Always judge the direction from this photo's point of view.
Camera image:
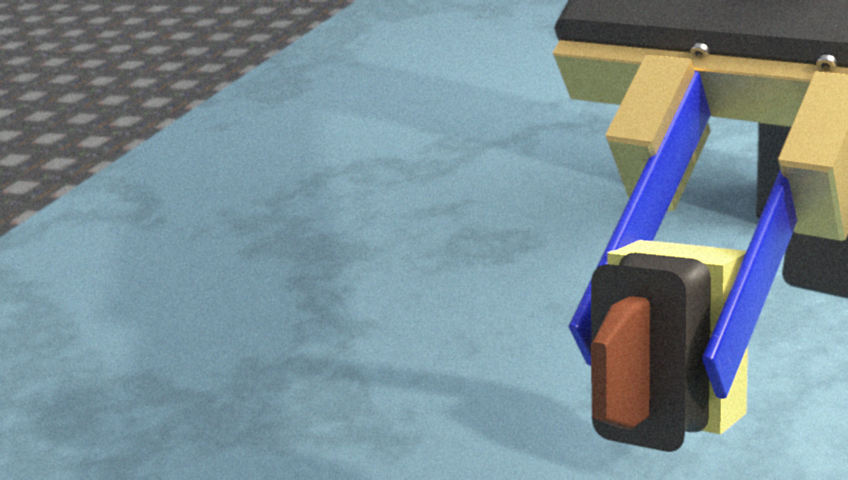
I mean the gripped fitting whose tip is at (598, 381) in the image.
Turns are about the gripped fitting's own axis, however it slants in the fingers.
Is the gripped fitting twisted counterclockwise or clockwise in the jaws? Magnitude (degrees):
Counterclockwise, 5°

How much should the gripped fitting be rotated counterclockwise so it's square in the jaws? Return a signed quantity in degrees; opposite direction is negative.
-5
